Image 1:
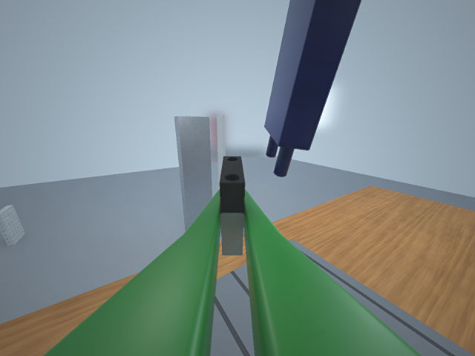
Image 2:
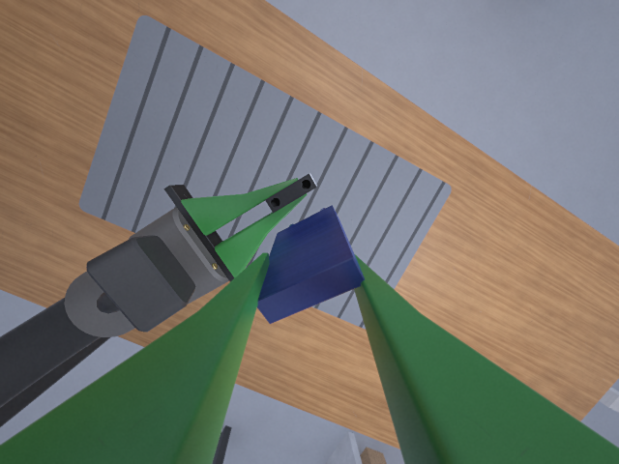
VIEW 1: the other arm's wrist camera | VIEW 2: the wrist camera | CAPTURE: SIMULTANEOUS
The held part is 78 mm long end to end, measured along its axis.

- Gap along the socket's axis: 0.0007 m
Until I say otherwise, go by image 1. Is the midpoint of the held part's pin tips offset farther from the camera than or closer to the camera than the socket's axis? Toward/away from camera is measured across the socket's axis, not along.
Farther
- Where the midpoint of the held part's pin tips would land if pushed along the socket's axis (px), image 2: (308, 219)
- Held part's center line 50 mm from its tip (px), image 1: (308, 33)
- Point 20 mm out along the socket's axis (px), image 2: (286, 196)
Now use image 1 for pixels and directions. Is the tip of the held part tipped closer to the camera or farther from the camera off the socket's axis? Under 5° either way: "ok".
ok
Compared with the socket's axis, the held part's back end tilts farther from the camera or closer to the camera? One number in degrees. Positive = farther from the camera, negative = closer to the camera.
-1
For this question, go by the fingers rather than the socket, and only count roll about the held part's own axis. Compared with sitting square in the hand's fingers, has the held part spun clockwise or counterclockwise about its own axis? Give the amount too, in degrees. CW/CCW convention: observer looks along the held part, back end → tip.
Counterclockwise, 28°
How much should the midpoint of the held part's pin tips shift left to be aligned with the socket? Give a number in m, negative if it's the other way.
+0.0201
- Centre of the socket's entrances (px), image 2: (290, 193)
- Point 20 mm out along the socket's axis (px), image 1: (232, 123)
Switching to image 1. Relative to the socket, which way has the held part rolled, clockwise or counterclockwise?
Clockwise
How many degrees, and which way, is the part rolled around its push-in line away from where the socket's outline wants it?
2° clockwise.
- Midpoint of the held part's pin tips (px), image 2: (308, 219)
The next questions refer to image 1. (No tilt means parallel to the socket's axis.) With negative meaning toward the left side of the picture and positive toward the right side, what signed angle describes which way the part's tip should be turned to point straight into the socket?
+7°
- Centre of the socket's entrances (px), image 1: (232, 166)
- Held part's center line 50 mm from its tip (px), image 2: (308, 254)
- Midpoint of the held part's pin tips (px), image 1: (274, 164)
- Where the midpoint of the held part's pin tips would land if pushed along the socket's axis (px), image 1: (274, 165)
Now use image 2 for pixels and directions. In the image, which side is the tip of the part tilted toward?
Left
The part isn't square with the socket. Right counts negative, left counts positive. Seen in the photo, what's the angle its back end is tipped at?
-2°
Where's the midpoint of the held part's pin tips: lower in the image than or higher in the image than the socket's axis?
Lower
